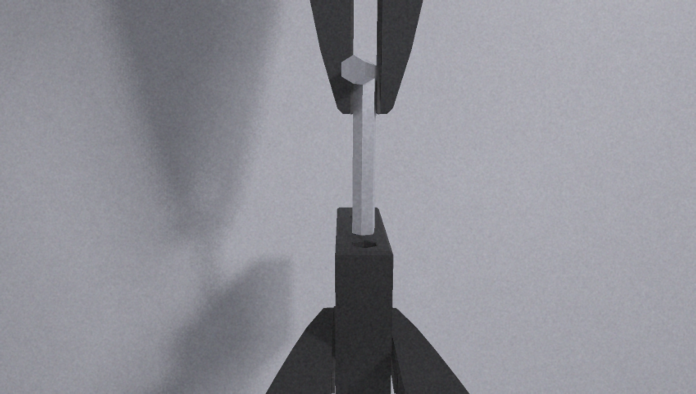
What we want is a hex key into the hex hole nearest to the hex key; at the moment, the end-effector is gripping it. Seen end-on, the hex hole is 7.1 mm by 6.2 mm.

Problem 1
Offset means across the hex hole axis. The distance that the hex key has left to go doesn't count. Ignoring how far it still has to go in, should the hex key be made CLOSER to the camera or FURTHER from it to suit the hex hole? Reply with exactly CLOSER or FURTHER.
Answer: CLOSER
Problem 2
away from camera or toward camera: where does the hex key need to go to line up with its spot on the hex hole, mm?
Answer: toward camera, 5 mm
